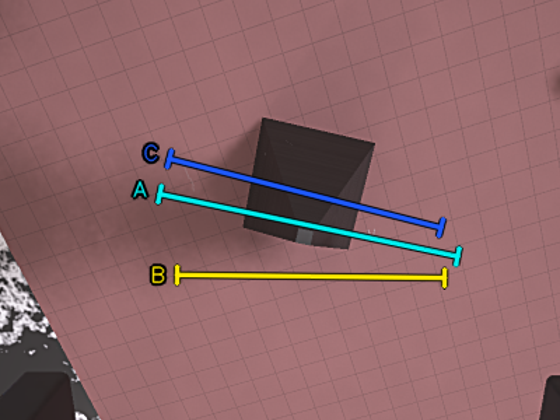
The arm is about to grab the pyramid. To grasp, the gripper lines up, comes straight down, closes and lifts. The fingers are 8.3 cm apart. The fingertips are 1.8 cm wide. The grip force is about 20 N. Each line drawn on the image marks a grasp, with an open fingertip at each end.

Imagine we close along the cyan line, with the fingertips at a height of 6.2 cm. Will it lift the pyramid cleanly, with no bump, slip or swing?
Yes
